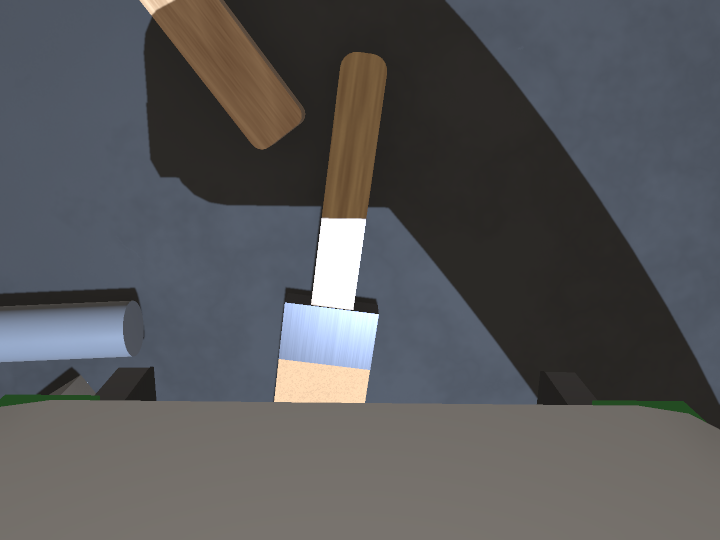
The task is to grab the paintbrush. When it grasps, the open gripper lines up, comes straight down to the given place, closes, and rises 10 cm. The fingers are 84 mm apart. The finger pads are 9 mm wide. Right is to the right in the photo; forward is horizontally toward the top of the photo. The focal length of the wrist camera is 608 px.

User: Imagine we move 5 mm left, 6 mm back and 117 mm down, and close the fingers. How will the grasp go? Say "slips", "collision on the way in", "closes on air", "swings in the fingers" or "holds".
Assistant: closes on air

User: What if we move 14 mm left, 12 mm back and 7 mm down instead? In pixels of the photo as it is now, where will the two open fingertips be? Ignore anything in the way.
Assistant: (108, 419) and (465, 422)

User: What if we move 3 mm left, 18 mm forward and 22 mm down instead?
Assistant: (165, 280) and (507, 285)

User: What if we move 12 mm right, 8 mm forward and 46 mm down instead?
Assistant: (244, 288) and (534, 292)

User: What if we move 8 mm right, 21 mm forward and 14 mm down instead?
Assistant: (201, 274) and (562, 279)

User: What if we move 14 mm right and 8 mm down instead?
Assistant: (226, 370) and (586, 374)

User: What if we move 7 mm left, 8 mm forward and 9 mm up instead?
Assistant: (102, 371) and (517, 375)
